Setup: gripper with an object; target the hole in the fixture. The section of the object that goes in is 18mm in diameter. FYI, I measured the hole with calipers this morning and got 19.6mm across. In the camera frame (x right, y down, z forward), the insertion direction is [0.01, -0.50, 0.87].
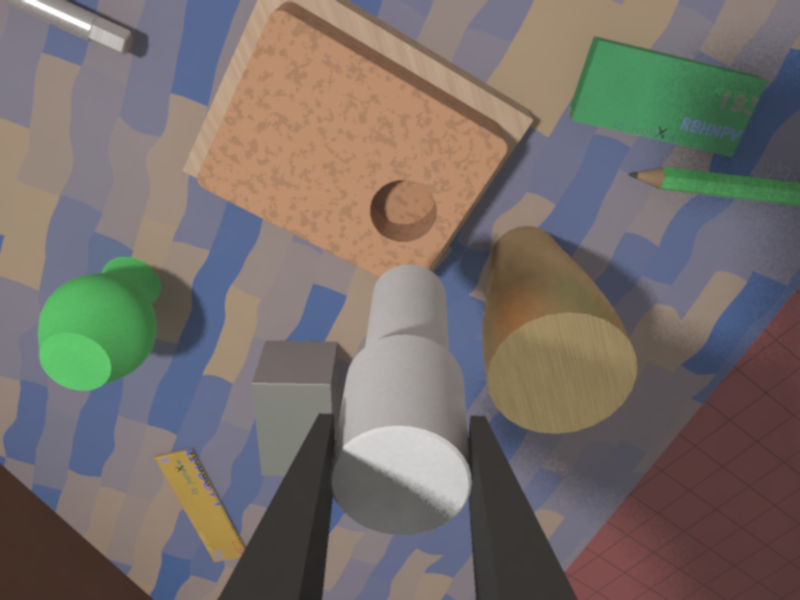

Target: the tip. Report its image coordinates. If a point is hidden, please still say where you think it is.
[409, 297]
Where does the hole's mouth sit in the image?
[403, 211]
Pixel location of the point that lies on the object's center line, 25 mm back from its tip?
[406, 351]
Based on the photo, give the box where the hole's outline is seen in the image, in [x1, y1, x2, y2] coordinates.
[370, 180, 436, 241]
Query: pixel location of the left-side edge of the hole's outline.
[369, 211]
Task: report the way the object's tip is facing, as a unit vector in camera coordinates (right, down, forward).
[0.03, -0.47, 0.88]
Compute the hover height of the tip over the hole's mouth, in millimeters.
41.3
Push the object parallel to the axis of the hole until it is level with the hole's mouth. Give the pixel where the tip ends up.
[409, 228]
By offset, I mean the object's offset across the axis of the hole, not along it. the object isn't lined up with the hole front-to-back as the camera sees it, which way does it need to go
forward, toward the camera
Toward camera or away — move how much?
5.4 mm toward the camera.
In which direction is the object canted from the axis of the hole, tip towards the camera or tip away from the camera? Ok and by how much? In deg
2 degrees away
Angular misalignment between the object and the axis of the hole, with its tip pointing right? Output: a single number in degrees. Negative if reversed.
+1
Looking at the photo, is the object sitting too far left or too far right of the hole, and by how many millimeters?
Too far right, 1.8 mm
